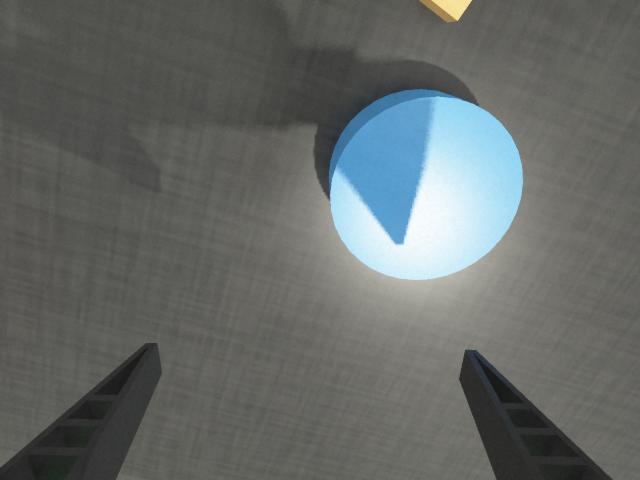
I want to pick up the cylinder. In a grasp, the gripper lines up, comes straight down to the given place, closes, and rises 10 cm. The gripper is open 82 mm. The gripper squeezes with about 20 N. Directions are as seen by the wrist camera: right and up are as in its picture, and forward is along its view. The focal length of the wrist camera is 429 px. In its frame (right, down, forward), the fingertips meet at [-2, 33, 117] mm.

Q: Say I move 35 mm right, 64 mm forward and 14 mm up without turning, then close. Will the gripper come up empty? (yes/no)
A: yes

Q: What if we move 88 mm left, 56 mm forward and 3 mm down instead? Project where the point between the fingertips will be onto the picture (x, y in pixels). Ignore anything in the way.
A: [95, 330]

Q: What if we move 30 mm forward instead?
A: [313, 336]
